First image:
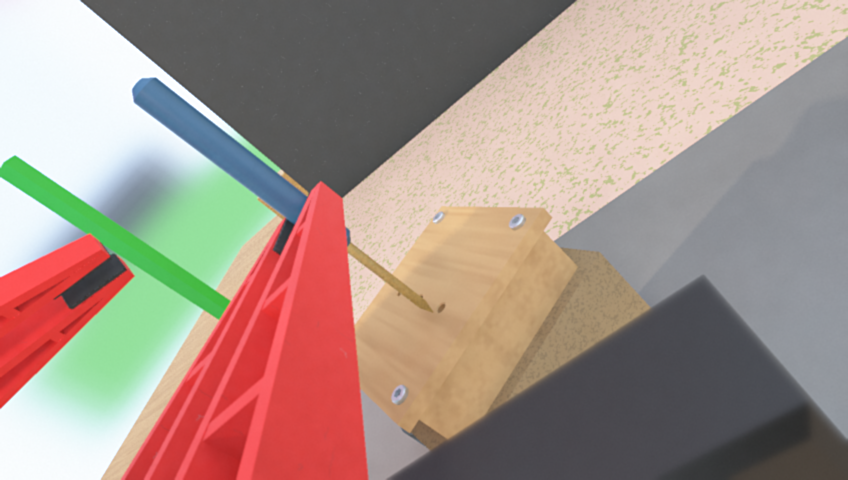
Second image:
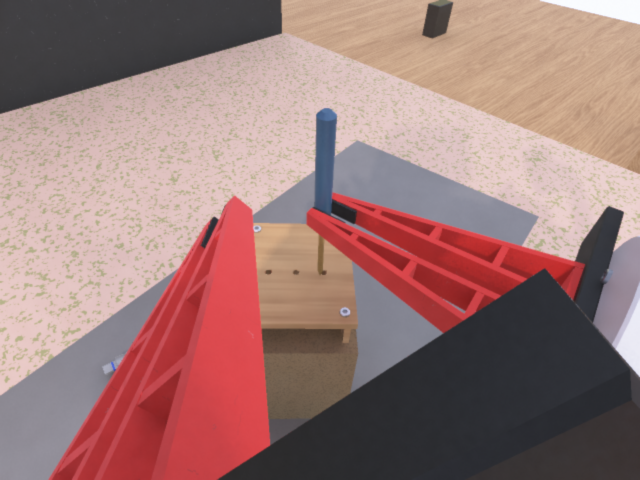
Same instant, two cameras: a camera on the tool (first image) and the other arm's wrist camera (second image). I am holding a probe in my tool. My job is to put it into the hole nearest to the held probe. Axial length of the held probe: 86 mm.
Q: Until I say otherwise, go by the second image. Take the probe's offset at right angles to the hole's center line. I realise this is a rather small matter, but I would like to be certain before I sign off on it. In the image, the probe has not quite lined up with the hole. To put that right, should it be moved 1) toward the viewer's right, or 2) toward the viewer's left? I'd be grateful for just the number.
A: 1

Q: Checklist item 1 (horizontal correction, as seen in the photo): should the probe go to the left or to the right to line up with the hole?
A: Right

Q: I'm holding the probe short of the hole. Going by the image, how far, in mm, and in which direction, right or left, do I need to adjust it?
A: 2 mm, right

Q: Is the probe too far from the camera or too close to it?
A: Too close to the camera, by 2 mm.

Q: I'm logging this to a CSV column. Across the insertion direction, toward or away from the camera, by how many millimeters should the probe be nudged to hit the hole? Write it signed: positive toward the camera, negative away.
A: -2

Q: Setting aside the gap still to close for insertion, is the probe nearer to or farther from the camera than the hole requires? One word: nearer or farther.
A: nearer
